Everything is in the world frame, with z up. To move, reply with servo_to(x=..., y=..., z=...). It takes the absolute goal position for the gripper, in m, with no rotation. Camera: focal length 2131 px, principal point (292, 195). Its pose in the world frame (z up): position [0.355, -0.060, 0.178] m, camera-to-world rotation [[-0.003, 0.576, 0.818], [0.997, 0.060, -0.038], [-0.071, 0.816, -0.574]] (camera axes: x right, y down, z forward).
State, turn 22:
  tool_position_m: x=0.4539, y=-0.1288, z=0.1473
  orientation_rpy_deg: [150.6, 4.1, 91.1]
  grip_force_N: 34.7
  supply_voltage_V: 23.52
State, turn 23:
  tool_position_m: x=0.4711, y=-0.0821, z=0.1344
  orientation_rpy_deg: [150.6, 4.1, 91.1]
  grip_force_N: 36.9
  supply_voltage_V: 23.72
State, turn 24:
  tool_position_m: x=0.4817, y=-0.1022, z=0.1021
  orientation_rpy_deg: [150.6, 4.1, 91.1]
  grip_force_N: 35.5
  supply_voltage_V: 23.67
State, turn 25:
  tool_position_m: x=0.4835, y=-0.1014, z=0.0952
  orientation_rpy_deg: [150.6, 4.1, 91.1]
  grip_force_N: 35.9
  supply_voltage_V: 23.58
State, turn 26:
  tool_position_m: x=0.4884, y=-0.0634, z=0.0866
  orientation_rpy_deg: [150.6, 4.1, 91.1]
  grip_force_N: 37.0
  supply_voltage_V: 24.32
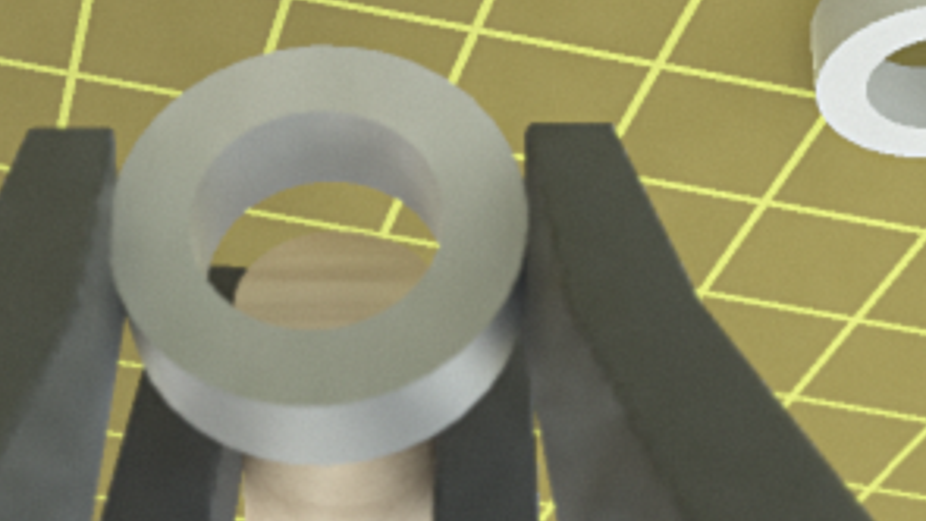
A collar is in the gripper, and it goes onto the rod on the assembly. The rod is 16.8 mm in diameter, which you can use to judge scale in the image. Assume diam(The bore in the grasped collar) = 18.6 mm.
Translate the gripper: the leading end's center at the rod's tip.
servo_to(x=0.4951, y=-0.0623, z=0.0841)

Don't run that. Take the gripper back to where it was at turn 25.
servo_to(x=0.4835, y=-0.1014, z=0.0952)

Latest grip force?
37.0 N
